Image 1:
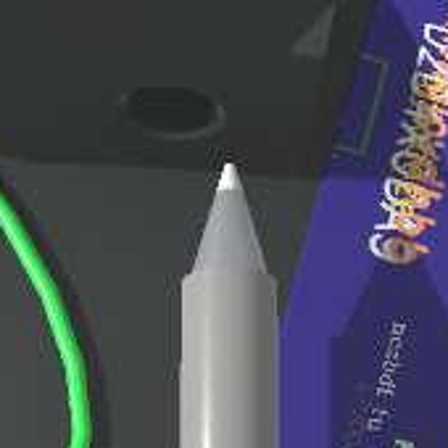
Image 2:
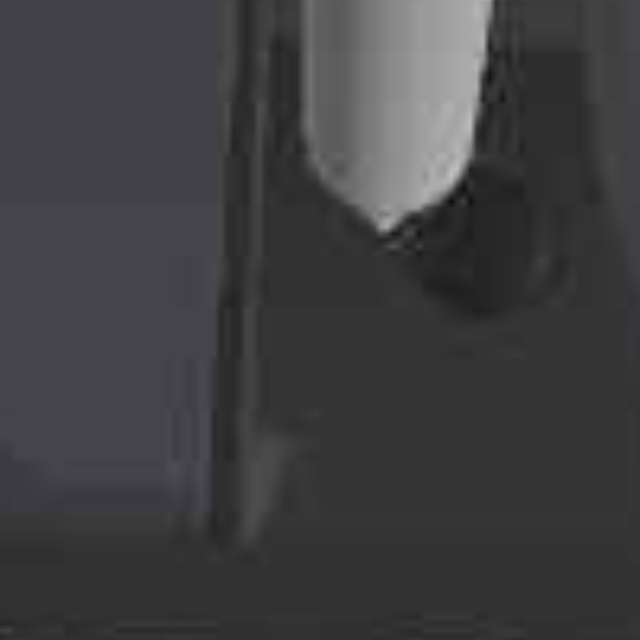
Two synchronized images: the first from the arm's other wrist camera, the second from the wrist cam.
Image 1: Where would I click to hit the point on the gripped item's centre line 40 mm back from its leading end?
[229, 416]
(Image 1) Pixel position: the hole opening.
[170, 114]
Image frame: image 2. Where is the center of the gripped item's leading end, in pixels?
[383, 222]
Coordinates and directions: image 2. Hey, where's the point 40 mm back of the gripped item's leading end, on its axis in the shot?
[395, 32]
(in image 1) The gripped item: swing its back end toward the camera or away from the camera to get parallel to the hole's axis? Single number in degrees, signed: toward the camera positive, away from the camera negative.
0.4
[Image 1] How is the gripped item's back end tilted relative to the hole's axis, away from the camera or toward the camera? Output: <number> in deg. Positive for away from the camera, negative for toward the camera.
0.4
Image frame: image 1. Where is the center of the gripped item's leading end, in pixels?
[229, 165]
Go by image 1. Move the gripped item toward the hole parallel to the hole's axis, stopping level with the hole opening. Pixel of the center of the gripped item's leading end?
[235, 109]
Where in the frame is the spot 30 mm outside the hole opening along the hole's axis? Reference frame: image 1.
[151, 284]
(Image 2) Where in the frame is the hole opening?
[478, 234]
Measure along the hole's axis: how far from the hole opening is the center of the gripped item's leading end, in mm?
10 mm
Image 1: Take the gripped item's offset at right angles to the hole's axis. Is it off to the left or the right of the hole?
right
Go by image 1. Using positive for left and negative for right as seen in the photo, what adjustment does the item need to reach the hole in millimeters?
+10 mm
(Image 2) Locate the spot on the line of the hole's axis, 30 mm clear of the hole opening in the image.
[525, 110]
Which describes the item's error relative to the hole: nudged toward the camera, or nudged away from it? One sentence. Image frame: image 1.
It's nudged toward the camera.
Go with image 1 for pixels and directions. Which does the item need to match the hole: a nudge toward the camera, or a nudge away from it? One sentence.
It needs a nudge away from the camera.
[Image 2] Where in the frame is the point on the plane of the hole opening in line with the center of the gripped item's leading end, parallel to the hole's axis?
[372, 261]
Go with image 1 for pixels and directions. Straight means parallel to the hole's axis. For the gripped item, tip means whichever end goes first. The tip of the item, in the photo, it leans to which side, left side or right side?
left
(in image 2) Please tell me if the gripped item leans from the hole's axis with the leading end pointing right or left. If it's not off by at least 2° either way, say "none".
Right
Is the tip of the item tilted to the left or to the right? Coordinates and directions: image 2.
The tip is tilted to the right.
